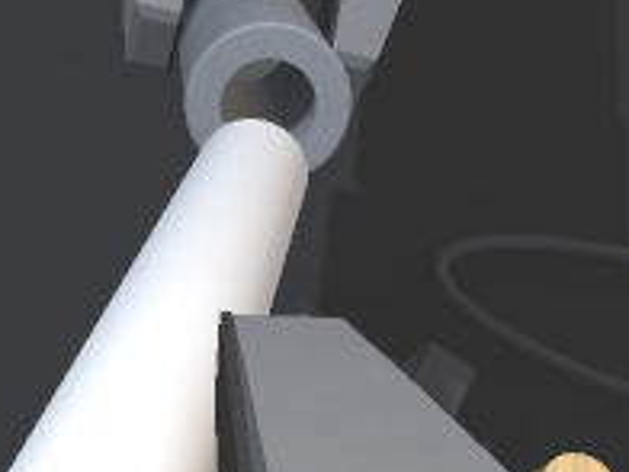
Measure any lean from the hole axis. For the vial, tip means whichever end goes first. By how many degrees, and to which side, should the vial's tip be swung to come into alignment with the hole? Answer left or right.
11.9 degrees, left

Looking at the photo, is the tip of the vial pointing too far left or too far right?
It's pointing too far right.

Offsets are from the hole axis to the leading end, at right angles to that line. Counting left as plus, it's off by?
4 mm

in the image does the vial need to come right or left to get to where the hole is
right

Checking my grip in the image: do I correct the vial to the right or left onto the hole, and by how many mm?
Right, 4 mm
